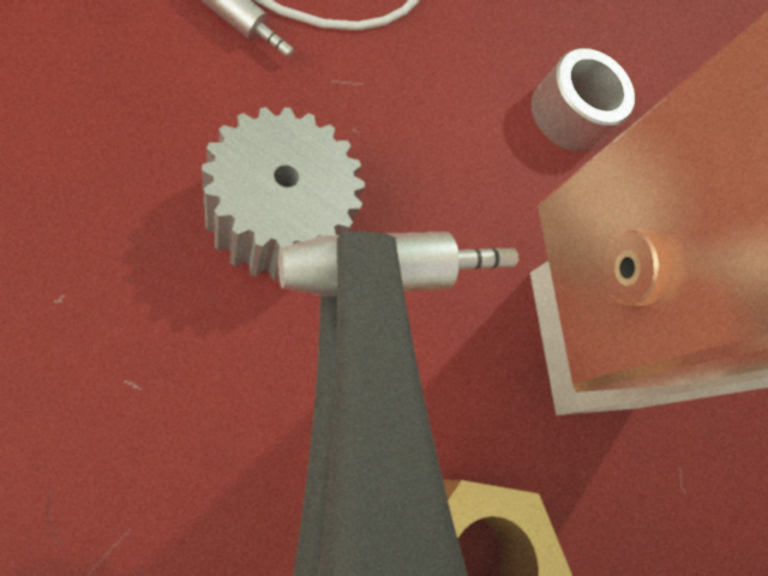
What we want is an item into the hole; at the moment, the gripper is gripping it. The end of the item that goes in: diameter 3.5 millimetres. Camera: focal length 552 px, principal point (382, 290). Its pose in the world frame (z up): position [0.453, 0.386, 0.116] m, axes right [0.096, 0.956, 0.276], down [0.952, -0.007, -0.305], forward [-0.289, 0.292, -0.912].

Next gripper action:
Swing the item's tail end 3° up in the image, pivoting on its tip. Shift the item 1.7 mm down in the image and 10.3 mm toward the camera. Then slide it straight in.

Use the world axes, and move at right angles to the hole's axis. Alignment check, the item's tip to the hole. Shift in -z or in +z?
+z

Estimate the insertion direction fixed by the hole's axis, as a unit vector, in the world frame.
[0.00, 1.00, 0.00]

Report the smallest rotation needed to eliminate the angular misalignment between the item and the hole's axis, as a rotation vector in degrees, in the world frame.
[0, 0, -3]

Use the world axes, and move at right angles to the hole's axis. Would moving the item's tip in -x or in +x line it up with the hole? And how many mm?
+x, 5.3 mm

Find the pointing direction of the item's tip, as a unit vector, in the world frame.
[-0.05, 1.00, 0.00]
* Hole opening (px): (627, 267)
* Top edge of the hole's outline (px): (627, 256)
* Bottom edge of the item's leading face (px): (515, 263)
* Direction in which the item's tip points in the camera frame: [0.95, -0.06, 0.31]
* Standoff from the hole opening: 16.4 mm
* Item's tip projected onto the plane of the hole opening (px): (589, 258)
